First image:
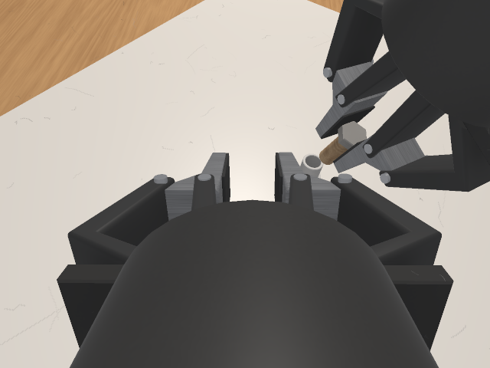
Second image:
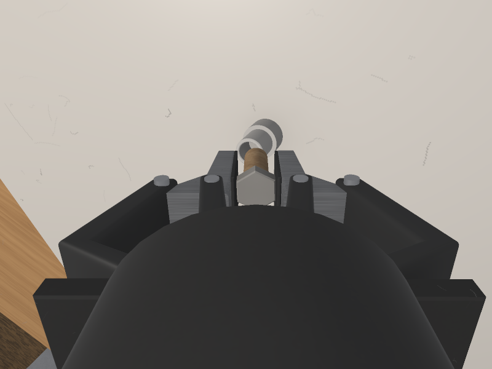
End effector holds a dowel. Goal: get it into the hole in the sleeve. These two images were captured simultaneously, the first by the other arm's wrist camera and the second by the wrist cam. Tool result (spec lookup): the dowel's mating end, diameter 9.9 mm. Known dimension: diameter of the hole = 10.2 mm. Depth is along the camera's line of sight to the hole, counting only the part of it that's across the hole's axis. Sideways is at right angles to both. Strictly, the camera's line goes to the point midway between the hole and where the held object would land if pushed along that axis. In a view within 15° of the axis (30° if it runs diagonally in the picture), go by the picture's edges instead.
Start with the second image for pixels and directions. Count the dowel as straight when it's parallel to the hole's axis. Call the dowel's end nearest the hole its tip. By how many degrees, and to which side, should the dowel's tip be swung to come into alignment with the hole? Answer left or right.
19 degrees, right
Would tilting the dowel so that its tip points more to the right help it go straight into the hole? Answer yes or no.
yes
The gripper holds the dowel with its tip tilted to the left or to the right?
The tip is tilted to the left.
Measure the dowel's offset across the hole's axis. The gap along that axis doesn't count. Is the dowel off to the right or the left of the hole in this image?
The right
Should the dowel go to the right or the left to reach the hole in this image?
The left
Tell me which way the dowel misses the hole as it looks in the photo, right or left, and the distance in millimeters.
Right, 6 millimeters
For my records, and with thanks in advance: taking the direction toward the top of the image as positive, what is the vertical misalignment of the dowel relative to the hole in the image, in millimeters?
+2 mm
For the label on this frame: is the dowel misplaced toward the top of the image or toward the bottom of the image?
Top
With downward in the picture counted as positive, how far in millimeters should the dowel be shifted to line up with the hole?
+2 mm
